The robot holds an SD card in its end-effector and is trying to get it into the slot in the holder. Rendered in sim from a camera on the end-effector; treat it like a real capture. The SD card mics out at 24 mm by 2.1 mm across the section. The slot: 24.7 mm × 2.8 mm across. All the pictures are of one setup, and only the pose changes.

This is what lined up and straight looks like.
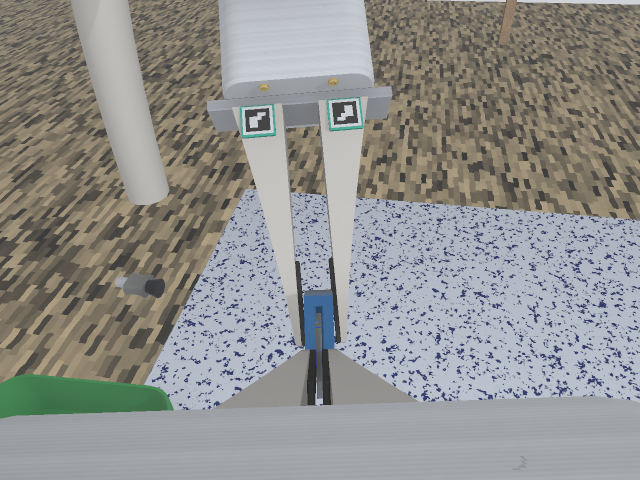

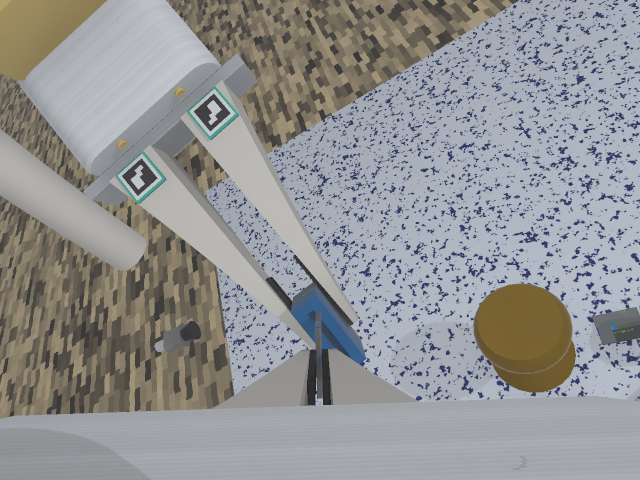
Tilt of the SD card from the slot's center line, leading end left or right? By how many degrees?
0 degrees
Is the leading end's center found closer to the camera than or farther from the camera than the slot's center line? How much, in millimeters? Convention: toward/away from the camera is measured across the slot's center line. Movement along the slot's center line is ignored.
0.9 mm farther
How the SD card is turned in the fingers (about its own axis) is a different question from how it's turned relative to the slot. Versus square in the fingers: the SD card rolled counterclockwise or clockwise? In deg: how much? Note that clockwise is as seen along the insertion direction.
0 degrees

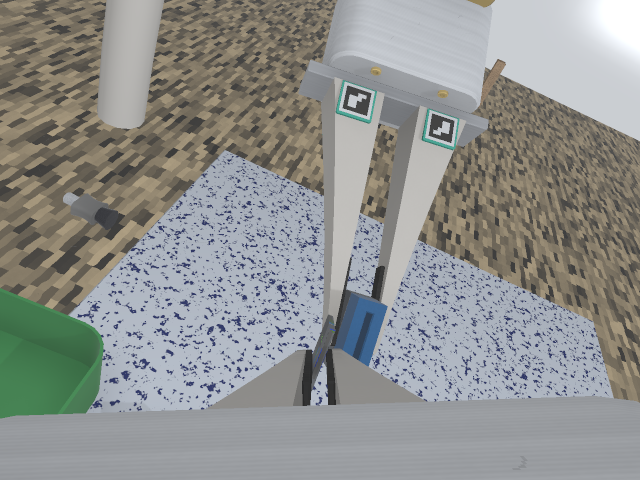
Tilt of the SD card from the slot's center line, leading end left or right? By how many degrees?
10 degrees right
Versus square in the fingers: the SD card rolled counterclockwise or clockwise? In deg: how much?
23 degrees clockwise

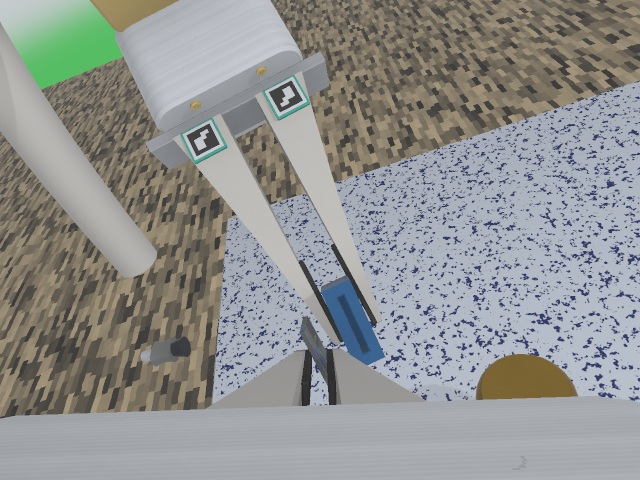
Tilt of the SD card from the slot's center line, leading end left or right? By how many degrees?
0 degrees
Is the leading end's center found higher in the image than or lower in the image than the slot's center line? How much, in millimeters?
7.2 mm lower
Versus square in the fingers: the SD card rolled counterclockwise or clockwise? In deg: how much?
26 degrees counterclockwise

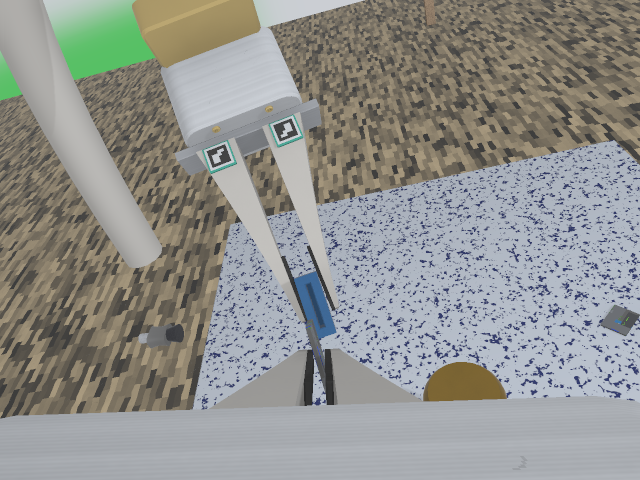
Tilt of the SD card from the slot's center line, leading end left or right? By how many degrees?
0 degrees
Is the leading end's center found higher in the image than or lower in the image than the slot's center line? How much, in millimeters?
10.7 mm lower
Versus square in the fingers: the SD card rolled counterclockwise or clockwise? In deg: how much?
16 degrees counterclockwise

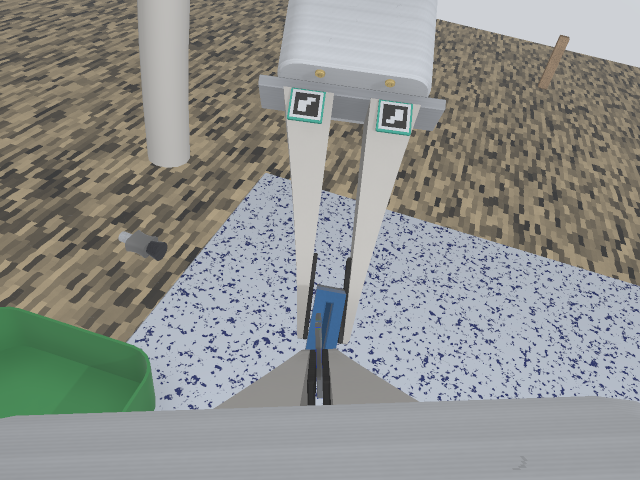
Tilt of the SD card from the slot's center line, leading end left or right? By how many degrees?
0 degrees
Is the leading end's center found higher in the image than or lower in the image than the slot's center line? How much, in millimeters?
2.4 mm lower
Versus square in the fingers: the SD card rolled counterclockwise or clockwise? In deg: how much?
0 degrees

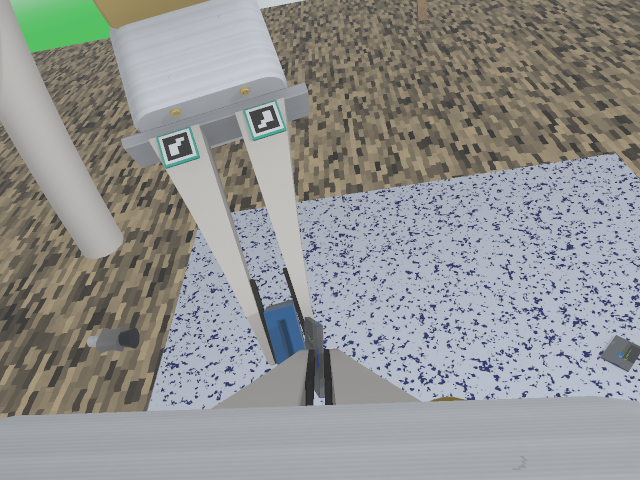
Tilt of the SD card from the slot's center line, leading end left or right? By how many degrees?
7 degrees left
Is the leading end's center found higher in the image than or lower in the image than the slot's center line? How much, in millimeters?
2.6 mm higher
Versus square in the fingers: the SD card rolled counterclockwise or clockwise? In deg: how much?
0 degrees

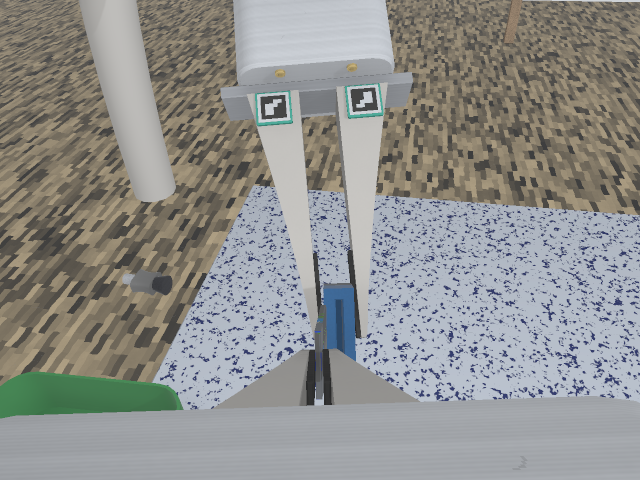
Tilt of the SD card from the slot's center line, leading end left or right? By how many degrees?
4 degrees right
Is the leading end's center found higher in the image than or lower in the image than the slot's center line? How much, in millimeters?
0.2 mm lower
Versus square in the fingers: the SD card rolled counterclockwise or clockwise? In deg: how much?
0 degrees
